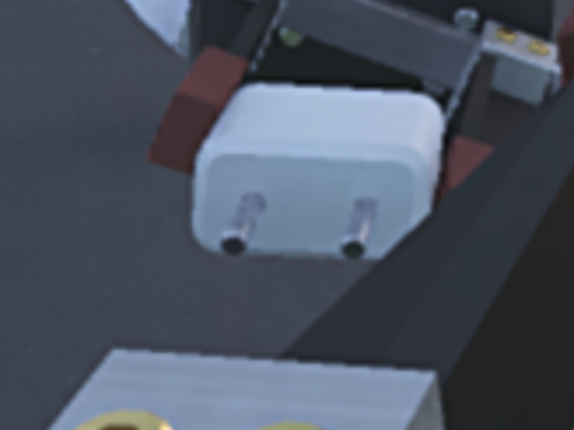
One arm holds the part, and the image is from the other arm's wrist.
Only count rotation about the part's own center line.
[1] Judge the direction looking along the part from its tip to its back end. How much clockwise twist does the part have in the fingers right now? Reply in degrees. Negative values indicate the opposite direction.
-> -18
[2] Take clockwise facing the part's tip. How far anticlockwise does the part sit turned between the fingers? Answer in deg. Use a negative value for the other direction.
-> +18
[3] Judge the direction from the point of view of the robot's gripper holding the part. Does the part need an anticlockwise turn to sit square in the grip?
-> yes
